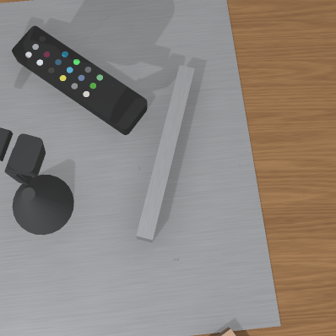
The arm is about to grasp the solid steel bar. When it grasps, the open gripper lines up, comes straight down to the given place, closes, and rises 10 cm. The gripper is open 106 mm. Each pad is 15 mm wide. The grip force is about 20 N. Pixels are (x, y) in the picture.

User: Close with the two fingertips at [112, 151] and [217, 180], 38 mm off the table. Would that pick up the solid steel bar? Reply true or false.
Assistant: false
